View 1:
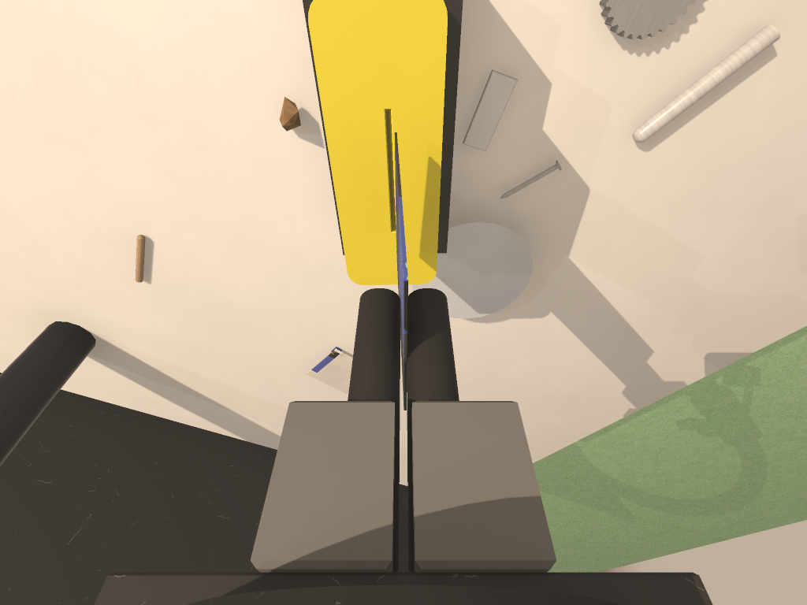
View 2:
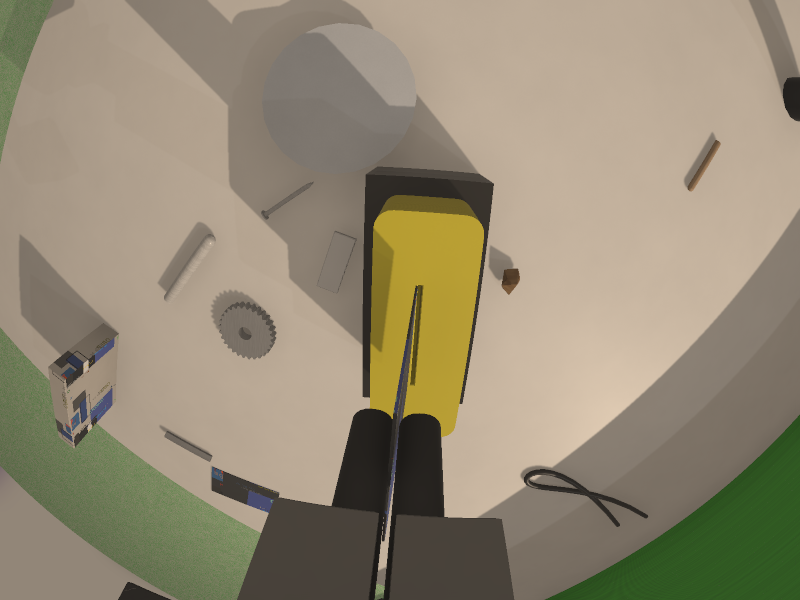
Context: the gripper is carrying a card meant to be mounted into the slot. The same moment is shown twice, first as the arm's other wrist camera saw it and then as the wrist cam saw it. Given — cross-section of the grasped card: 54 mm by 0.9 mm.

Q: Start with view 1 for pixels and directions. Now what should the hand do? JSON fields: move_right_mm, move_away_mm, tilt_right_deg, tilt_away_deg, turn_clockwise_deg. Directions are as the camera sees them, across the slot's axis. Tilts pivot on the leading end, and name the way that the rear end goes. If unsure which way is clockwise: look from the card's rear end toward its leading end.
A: {"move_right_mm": -2.7, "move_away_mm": -4.0, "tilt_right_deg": -3, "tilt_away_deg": -2, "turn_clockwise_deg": -1}
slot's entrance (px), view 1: (391, 177)
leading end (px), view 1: (396, 197)
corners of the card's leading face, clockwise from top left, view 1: (394, 136), (396, 136), (398, 246), (396, 246)
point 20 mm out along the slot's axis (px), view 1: (390, 198)
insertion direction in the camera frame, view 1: [0.00, -0.67, 0.74]
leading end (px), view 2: (411, 341)
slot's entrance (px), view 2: (415, 338)
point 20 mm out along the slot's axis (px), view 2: (415, 361)
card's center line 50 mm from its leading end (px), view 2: (400, 409)
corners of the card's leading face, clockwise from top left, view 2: (415, 288), (417, 288), (407, 388), (405, 387)
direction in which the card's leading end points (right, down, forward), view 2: [0.09, -0.37, 0.93]
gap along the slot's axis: 10 mm
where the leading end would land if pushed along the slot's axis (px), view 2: (411, 330)
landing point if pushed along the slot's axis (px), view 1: (396, 186)

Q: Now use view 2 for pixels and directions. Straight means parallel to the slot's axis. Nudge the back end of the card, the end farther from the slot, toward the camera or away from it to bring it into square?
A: Away from it
